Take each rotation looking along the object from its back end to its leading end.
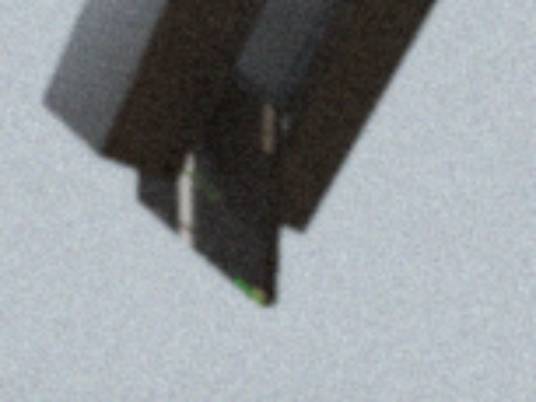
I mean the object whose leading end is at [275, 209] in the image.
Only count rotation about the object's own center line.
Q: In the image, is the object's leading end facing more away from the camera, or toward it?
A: toward
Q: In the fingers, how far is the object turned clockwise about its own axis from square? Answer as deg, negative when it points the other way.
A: +28
